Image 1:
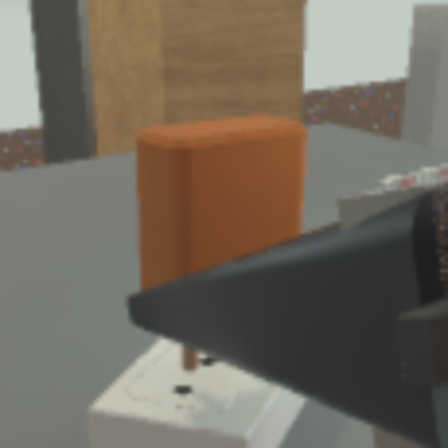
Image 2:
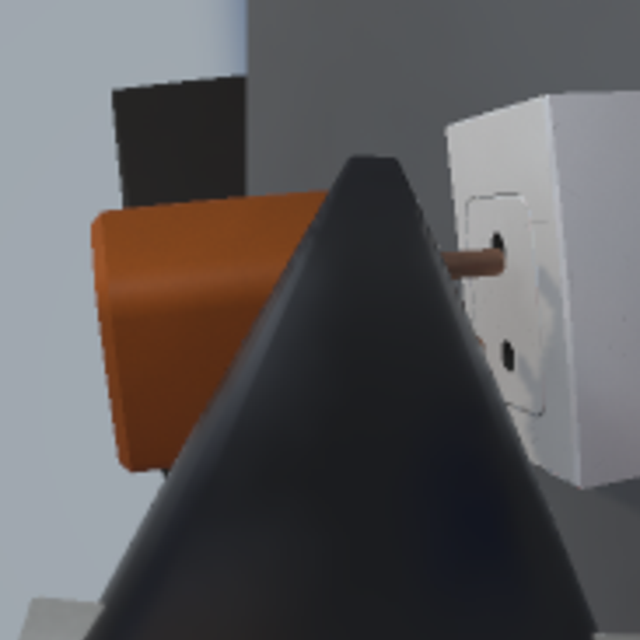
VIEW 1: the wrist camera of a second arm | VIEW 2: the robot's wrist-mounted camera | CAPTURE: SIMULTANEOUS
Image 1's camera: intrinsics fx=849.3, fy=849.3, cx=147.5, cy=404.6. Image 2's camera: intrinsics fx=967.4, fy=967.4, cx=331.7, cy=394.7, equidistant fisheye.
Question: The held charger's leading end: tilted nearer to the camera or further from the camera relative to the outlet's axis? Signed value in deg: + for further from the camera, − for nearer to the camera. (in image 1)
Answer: -2
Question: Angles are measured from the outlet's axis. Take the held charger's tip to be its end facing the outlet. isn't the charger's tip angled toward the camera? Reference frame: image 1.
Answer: yes
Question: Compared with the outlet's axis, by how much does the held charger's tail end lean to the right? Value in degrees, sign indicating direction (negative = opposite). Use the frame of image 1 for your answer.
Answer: 1
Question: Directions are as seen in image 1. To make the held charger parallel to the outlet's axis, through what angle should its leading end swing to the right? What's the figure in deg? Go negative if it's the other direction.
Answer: 1
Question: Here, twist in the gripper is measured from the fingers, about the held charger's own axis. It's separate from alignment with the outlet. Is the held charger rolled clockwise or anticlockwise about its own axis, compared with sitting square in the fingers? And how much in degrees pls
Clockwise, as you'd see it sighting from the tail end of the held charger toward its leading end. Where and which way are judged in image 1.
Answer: Clockwise, 6°
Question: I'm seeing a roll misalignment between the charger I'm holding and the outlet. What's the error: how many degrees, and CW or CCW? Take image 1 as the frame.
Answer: 37° CW
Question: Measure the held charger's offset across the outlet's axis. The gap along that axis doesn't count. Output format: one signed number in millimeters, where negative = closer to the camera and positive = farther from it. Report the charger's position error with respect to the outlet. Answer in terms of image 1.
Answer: -2.0
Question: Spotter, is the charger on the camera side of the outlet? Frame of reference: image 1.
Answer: Yes
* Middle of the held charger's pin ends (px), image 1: x=219, y=361
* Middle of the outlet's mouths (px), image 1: x=195, y=375
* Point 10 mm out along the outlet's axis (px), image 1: x=195, y=343
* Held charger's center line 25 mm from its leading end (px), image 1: x=220, y=275
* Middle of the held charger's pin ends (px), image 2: x=490, y=306
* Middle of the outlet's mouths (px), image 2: x=503, y=302
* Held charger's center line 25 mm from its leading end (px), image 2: x=345, y=321
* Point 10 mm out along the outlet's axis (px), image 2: x=449, y=309
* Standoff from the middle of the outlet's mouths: 5.1 mm
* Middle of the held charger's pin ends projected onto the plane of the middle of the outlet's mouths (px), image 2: x=518, y=302
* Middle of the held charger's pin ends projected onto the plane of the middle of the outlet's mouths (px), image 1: x=219, y=378
